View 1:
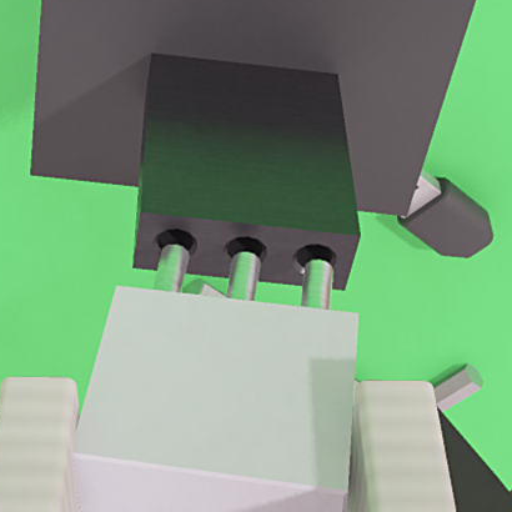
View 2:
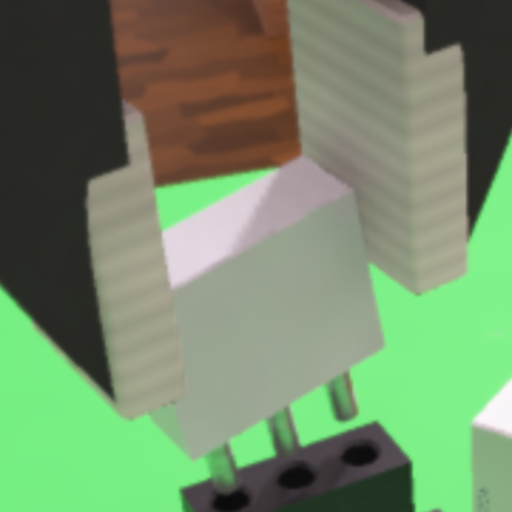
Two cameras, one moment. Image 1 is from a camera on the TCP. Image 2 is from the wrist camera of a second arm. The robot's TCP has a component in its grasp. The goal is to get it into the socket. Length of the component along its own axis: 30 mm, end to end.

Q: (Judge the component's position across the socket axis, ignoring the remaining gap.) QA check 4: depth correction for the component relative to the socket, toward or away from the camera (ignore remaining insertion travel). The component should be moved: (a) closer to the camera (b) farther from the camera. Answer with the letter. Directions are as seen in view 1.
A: b
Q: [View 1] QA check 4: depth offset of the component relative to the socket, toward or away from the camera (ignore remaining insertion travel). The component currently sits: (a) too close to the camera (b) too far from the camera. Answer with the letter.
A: a
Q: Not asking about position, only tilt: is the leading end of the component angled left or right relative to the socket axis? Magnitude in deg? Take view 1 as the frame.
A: Right, 8°
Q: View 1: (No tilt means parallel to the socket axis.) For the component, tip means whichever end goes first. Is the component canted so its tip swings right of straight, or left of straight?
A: Right
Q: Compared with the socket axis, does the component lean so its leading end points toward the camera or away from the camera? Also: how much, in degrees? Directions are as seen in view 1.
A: Toward, 1°
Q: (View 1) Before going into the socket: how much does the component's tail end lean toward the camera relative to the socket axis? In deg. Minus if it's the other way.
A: -1
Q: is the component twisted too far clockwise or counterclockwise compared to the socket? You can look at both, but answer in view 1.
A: counterclockwise
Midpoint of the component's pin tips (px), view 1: (246, 262)
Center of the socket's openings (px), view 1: (244, 252)
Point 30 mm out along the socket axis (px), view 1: (251, 480)
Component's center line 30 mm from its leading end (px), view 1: (206, 499)
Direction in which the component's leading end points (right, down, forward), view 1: [0.18, -0.60, 0.78]
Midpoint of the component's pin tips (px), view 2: (287, 447)
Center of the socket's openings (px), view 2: (295, 474)
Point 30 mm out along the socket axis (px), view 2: (269, 243)
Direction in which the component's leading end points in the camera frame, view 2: [0.18, 0.66, 0.73]
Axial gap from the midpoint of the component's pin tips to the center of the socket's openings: 3.0 mm
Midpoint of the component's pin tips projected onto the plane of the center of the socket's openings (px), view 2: (289, 468)
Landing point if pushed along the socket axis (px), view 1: (245, 243)
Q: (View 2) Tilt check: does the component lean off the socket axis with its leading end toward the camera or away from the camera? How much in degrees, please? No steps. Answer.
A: Away, 5°
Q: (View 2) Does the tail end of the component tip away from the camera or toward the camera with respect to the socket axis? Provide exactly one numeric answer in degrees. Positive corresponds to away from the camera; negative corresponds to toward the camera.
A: -5
